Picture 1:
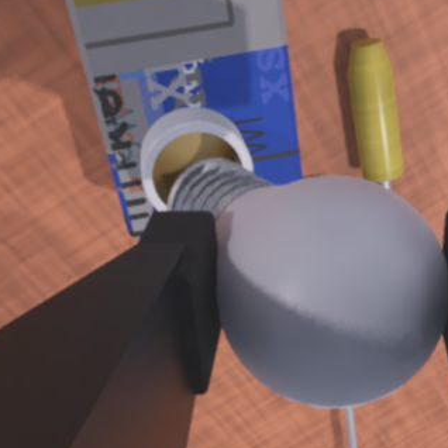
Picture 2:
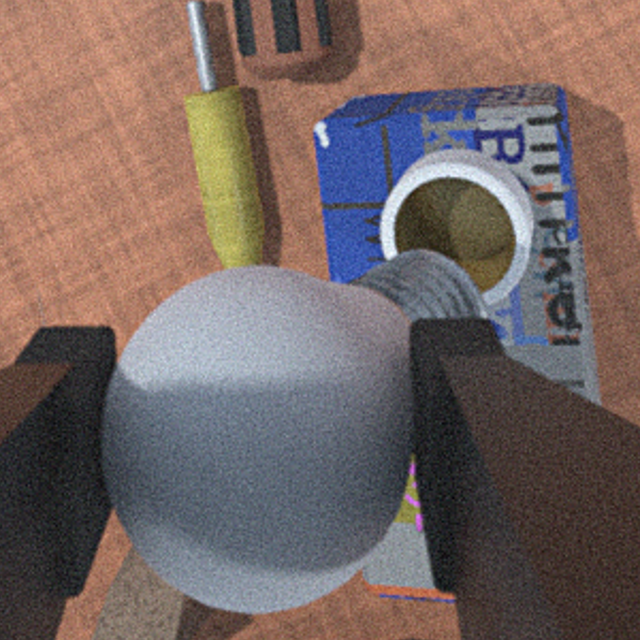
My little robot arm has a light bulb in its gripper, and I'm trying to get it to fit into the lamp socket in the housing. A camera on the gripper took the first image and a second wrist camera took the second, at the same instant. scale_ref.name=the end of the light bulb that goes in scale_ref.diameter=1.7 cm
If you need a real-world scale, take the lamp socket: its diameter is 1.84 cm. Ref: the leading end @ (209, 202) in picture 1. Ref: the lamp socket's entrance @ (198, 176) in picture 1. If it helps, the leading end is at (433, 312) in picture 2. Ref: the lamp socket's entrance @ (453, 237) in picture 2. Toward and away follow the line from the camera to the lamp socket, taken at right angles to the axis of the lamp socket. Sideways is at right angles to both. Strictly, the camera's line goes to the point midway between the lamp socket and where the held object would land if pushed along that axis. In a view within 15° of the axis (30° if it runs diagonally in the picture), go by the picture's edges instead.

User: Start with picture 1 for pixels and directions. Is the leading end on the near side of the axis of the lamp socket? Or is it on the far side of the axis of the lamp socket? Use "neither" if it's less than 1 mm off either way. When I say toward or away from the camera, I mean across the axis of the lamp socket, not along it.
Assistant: near side
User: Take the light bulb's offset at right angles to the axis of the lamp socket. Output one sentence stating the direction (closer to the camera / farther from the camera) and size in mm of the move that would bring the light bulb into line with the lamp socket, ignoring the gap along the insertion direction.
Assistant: Move it 3.4 mm farther from the camera.
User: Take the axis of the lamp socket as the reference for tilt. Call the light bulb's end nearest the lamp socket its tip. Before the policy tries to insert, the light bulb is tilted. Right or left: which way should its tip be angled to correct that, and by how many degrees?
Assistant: Right, 21 degrees
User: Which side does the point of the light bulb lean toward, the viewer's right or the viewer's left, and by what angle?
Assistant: The viewer's left, 21°
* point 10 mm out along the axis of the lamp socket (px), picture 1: (203, 195)
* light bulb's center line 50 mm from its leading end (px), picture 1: (398, 339)
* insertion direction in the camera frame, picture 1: [-0.22, -0.49, 0.84]
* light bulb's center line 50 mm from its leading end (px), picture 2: (163, 489)
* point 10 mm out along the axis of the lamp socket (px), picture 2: (444, 258)
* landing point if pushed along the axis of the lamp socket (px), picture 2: (453, 260)
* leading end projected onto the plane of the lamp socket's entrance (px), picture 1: (197, 159)
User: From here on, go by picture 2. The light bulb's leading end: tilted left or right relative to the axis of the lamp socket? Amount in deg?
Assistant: right, 19°
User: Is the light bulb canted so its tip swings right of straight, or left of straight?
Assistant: Right
